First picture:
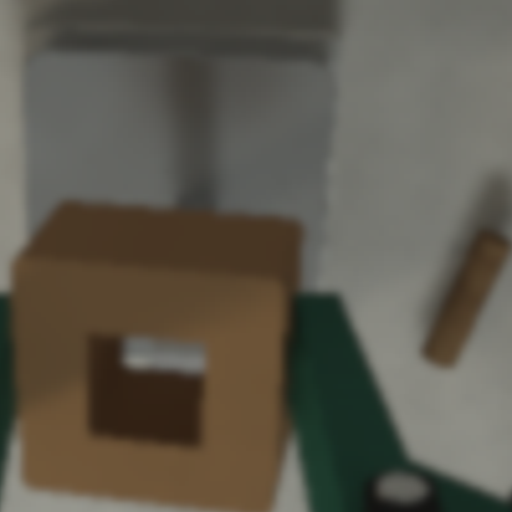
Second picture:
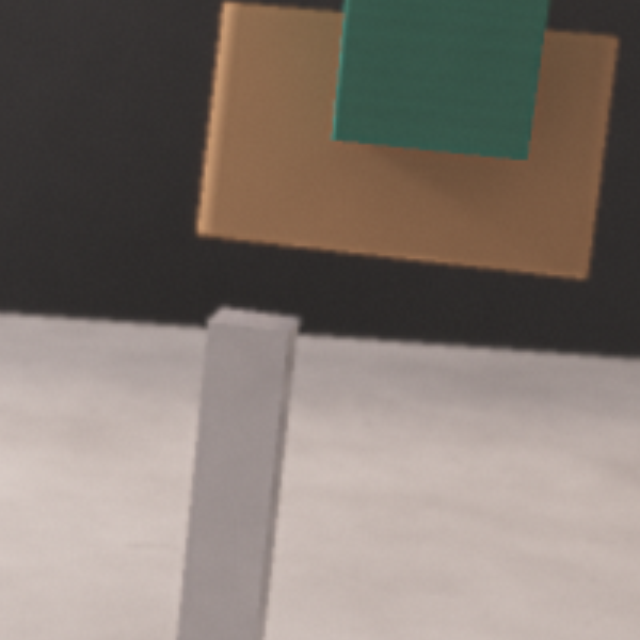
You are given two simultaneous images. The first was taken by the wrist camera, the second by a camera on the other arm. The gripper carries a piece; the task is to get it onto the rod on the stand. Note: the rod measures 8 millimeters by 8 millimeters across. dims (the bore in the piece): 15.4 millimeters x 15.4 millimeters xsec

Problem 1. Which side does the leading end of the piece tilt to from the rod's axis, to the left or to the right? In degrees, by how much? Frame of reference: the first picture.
8 degrees right
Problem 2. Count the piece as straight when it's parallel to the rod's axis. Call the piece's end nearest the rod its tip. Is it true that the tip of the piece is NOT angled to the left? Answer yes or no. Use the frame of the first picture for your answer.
yes
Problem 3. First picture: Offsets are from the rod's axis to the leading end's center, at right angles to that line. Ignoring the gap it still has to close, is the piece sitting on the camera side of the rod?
Yes
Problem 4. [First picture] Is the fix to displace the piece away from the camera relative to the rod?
Yes
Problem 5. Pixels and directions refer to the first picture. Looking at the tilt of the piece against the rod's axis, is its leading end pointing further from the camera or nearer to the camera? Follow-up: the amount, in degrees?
1 degree nearer
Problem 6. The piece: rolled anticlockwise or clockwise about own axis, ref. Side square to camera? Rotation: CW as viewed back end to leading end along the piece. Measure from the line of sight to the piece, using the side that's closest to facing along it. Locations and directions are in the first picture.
anticlockwise
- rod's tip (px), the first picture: (177, 377)
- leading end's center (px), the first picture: (176, 321)
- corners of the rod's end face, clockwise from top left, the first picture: (152, 353), (204, 355), (202, 401), (151, 398)
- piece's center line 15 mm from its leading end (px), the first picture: (154, 370)
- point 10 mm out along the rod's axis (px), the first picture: (173, 409)
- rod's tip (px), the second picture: (254, 319)
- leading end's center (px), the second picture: (397, 257)
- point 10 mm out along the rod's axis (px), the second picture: (264, 220)
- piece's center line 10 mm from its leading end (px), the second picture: (410, 154)
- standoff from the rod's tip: 8 mm
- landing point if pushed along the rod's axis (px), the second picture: (388, 337)
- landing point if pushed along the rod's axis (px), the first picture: (179, 298)
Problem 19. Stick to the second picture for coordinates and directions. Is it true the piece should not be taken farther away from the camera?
No
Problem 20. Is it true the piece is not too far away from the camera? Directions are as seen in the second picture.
Yes
